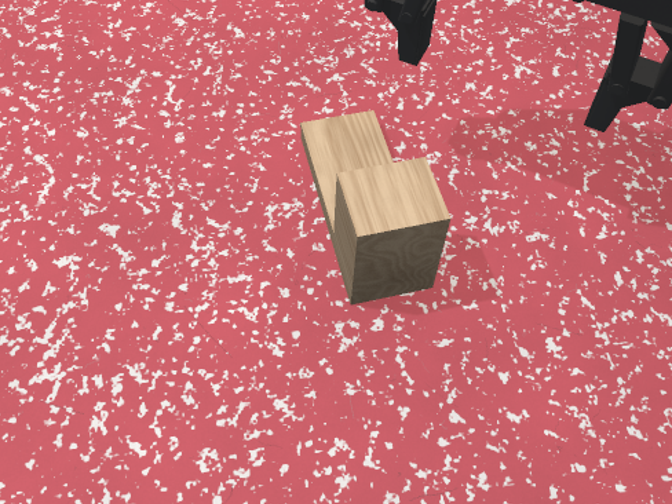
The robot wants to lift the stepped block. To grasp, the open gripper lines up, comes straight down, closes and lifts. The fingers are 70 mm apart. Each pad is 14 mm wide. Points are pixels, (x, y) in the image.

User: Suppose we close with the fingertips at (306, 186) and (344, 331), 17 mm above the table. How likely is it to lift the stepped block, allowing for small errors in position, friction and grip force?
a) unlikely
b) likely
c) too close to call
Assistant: c
